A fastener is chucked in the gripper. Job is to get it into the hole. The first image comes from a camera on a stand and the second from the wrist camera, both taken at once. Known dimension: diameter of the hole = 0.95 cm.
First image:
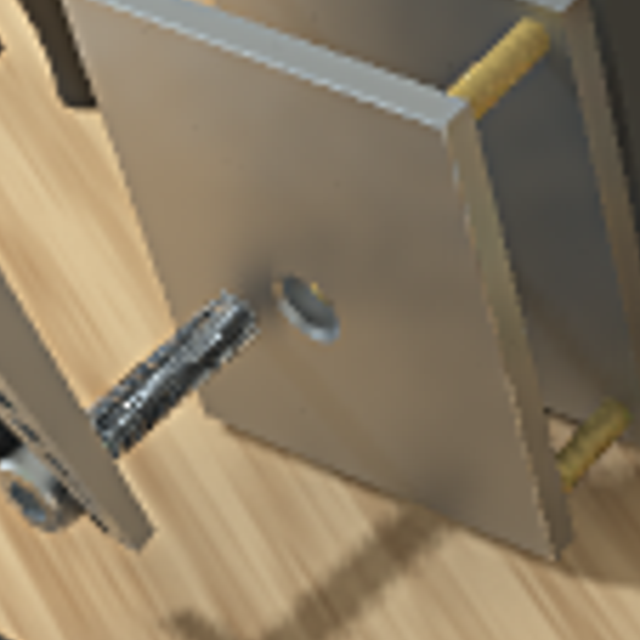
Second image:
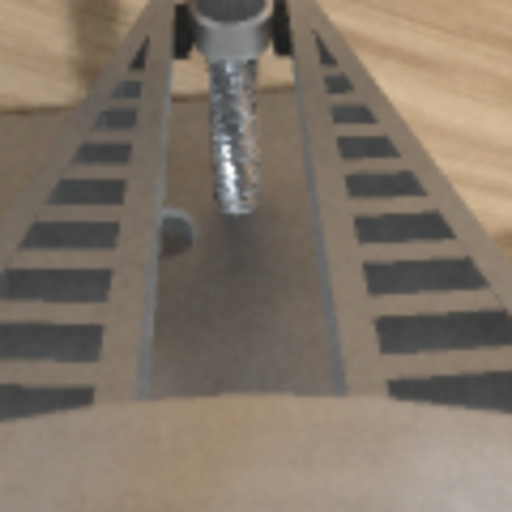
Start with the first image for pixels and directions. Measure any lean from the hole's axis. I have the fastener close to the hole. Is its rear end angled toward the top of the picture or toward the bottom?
Top
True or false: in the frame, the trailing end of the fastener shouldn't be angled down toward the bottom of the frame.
False
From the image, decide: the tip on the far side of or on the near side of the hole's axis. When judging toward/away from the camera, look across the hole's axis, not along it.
Far side
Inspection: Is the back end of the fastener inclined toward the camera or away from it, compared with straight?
The back end is inclined 2° away from the camera.
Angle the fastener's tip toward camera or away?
away
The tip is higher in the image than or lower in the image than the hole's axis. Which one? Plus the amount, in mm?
5.7 mm higher
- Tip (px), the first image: [239, 314]
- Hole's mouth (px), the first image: [306, 308]
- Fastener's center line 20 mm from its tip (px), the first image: [143, 399]
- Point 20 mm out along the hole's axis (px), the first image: [216, 397]
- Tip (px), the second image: [235, 198]
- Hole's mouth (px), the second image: [164, 232]
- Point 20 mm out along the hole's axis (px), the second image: [150, 151]
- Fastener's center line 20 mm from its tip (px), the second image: [233, 115]
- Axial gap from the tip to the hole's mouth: 1.4 mm
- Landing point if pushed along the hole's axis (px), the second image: [236, 204]
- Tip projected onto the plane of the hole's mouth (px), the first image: [245, 308]
